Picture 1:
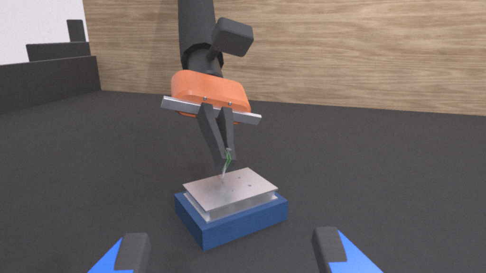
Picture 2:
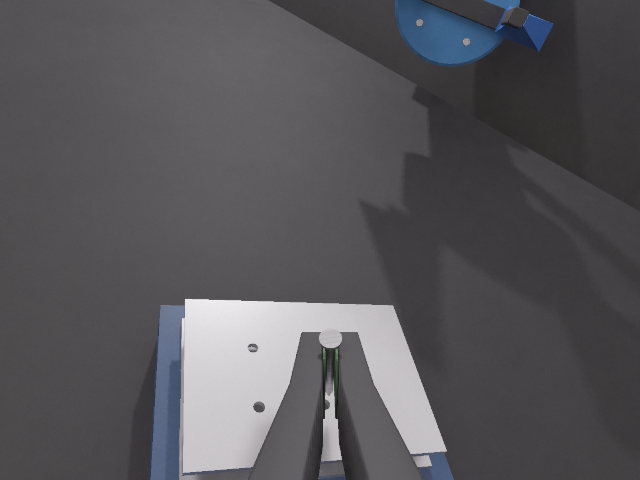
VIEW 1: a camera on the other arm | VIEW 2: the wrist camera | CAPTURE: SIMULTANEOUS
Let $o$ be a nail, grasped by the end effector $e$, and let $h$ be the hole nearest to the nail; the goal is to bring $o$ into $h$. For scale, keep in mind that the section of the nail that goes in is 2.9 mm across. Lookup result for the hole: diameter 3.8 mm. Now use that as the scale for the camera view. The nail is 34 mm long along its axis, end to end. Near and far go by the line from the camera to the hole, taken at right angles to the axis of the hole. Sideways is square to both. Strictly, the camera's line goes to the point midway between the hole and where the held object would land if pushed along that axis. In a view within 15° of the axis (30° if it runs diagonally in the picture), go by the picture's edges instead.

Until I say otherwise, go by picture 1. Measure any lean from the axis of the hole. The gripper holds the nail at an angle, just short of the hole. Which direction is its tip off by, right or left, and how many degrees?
Left, 14.0 degrees
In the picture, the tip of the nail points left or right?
left
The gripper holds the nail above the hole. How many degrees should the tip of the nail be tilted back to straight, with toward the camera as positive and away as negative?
-8.7°
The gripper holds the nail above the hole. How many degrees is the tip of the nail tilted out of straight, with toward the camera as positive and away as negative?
+8.7°
